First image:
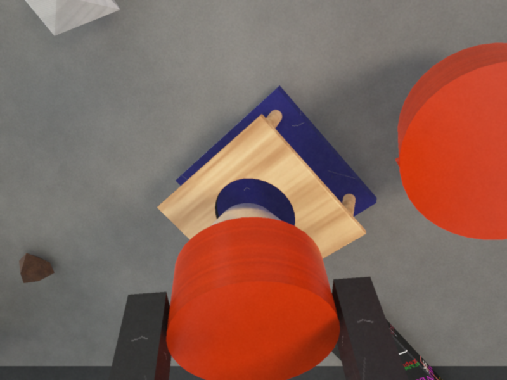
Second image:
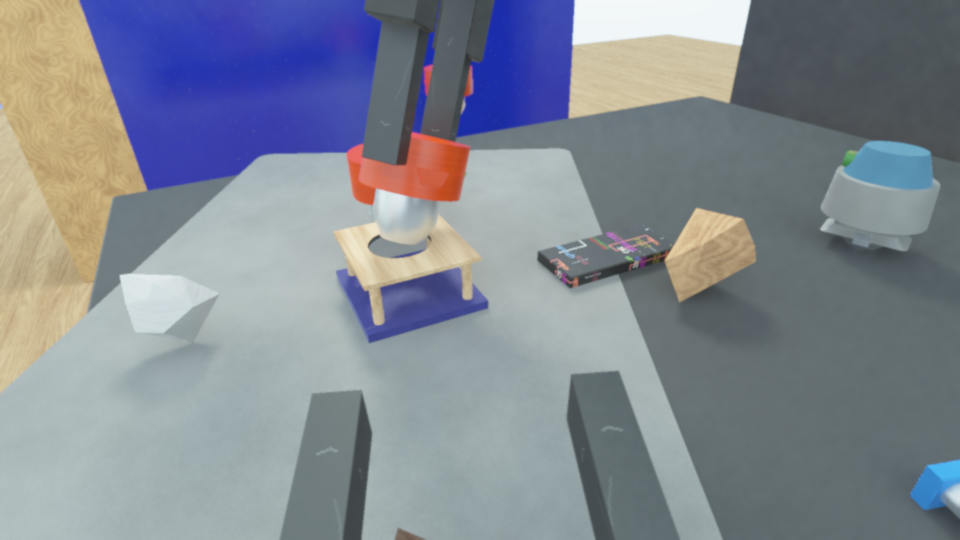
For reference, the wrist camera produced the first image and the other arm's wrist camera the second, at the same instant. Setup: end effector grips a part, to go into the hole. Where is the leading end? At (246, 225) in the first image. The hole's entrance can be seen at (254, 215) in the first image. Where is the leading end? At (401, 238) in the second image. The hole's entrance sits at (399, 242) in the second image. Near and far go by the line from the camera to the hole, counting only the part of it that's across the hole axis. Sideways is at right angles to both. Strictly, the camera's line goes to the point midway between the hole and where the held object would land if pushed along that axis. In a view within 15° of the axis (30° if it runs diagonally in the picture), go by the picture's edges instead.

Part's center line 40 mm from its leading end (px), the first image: (252, 312)
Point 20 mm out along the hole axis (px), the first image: (238, 245)
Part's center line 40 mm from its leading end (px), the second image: (415, 156)
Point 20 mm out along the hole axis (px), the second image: (395, 205)
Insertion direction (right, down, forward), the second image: [0.03, 0.86, 0.51]
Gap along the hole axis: 0.38 cm
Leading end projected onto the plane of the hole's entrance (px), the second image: (402, 245)
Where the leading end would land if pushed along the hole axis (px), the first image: (249, 220)
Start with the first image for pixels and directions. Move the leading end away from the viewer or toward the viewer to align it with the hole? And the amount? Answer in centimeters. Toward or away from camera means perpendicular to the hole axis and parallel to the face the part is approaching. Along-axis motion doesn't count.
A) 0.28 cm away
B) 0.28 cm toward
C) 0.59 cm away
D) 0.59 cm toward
B
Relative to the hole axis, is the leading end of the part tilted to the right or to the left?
Left
